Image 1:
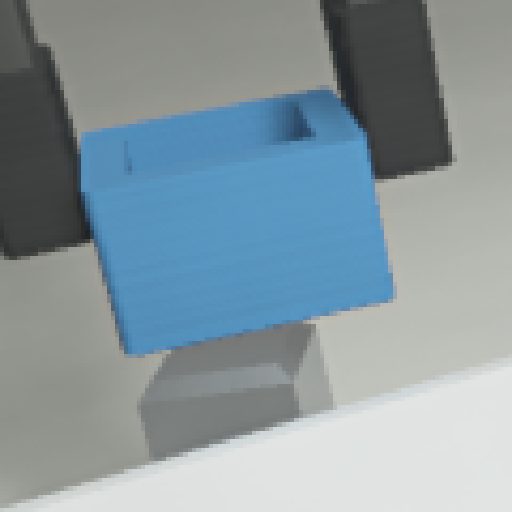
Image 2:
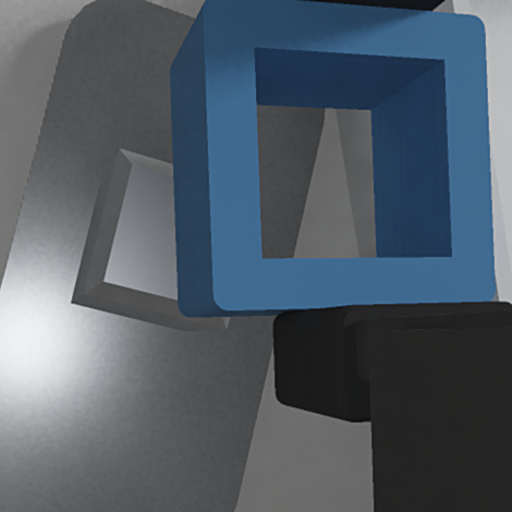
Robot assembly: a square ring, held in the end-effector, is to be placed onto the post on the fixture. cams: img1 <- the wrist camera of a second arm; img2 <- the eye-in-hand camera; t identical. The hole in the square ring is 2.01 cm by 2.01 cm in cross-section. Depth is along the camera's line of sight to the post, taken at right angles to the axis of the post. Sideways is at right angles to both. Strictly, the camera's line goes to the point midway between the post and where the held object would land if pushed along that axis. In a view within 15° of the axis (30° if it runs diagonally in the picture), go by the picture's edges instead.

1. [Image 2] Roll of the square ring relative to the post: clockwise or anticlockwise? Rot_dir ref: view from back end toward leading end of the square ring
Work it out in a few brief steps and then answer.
Across its leading end, its midline runs from (291, 66) to (300, 314)
Matched to the post, that would run from (322, 72) to (269, 311)
So it's rolled about 15° anticlockwise
Answer: anticlockwise
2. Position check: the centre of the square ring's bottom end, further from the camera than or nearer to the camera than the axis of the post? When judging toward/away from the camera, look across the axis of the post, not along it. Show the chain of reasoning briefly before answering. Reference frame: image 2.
Image 2: leading end at (296, 190), post at (176, 238)
Image 1: leading end at (251, 289), post at (226, 348)
Let g be the gap along the axis, d the offset away from image 2's camera, and s the offset downward in image 2
s ≈ 2.3 mm
In image 2 it looks 15.1 mm out along the axis: 0.21 g + 0.98 d - 0.05 s = 15.1
In image 1 it looks 6.0 mm out along the axis: 0.94 g - 0.29 d - 0.16 s = 6.0
Solving: g = 10.8 mm, d = 13.2 mm
Answer: further
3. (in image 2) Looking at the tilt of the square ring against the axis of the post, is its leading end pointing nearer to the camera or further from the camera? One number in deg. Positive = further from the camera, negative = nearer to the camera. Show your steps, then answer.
If it were straight, the square ring would be seen about 21° from end-on
It's seen about 21° from end-on
Its back end leans 21 - 21 = 0°
Answer: 0
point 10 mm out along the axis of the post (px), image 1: (207, 273)
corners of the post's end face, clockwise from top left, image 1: (179, 334), (295, 318), (276, 363), (152, 380)
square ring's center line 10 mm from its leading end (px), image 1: (232, 207)
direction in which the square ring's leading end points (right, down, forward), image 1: [0.13, 0.91, 0.40]
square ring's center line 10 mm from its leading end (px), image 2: (325, 173)
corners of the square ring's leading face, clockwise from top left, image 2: (168, 59), (405, 73), (414, 311), (177, 318)
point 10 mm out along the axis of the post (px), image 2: (191, 228)
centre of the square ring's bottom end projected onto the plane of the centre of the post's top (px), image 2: (270, 204)
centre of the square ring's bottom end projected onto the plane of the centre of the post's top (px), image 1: (272, 374)
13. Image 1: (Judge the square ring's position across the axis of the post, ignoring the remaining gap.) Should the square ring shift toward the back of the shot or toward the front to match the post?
Toward the back
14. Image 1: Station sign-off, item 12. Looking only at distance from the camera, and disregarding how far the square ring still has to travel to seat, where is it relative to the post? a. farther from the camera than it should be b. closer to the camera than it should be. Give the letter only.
b
